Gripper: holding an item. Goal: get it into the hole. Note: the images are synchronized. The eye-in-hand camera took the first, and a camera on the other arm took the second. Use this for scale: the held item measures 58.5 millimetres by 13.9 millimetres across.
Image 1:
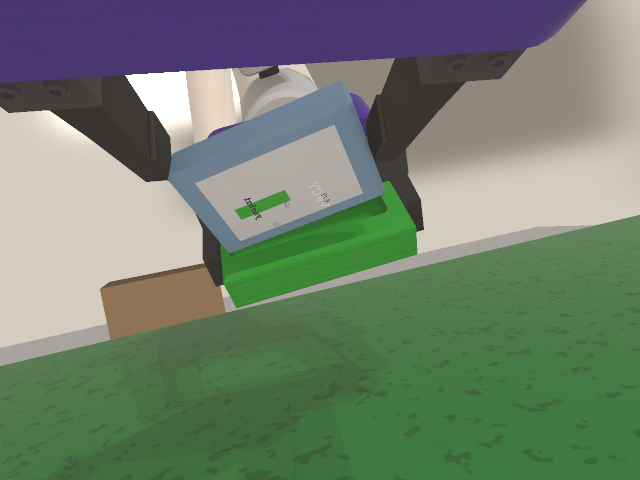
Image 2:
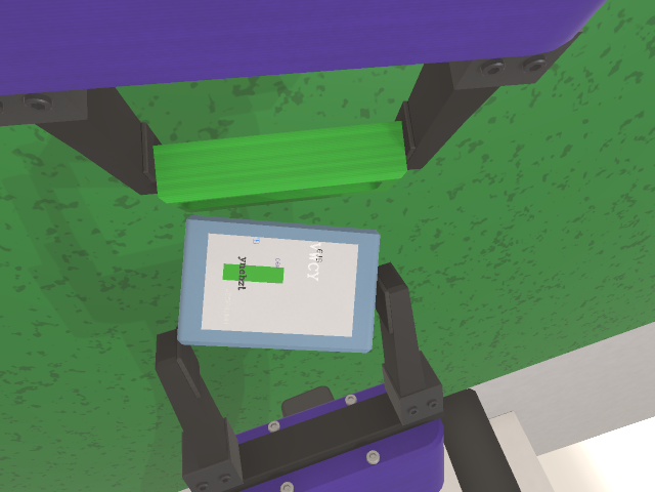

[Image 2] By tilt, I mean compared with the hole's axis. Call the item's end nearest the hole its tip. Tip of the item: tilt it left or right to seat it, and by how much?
Left by 11°
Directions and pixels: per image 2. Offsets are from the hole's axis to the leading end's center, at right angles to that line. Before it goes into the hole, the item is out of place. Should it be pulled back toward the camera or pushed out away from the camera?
Pulled back
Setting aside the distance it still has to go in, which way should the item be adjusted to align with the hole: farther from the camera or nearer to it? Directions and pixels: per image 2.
Nearer
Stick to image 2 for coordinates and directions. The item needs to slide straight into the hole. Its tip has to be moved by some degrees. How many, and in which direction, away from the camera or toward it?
2 degrees, away from the camera.
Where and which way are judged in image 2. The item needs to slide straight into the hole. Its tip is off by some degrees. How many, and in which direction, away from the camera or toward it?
2 degrees, toward the camera.
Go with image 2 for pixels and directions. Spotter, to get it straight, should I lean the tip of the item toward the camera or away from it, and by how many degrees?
Away from the camera, 2°
